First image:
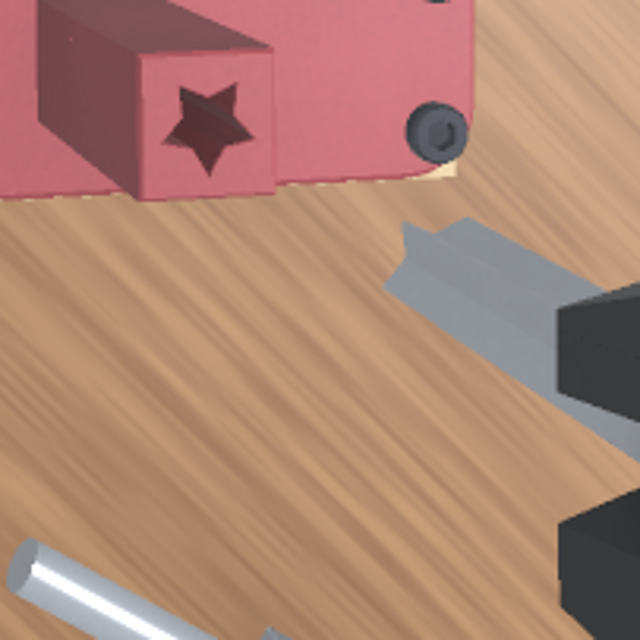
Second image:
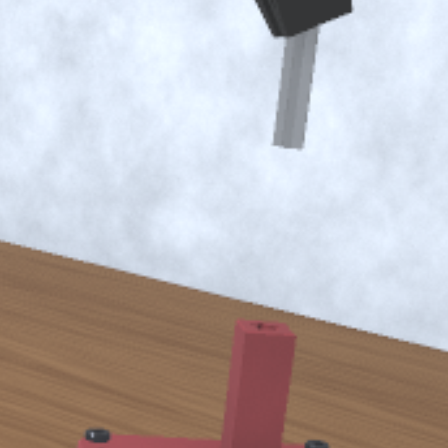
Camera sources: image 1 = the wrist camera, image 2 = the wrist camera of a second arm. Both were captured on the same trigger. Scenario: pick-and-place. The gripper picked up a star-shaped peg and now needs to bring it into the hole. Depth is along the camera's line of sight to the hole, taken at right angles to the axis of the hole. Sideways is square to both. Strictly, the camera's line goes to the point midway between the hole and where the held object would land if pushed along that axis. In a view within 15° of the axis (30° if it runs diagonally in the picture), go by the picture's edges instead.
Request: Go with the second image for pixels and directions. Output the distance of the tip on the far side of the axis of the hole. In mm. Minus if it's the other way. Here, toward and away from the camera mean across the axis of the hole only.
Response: 0
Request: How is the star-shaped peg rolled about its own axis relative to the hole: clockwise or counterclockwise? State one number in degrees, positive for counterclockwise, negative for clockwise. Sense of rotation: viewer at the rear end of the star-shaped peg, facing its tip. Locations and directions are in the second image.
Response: 0
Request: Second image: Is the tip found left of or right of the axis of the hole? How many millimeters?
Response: 0 mm
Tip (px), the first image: (434, 266)
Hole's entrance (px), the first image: (208, 125)
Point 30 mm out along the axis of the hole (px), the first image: (348, 210)
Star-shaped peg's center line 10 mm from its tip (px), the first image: (510, 312)
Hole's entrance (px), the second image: (265, 326)
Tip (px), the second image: (288, 147)
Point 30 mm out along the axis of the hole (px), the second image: (281, 206)
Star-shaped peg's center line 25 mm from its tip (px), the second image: (303, 35)
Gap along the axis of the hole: 44 mm
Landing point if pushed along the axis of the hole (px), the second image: (265, 326)
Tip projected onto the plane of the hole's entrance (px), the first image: (207, 128)
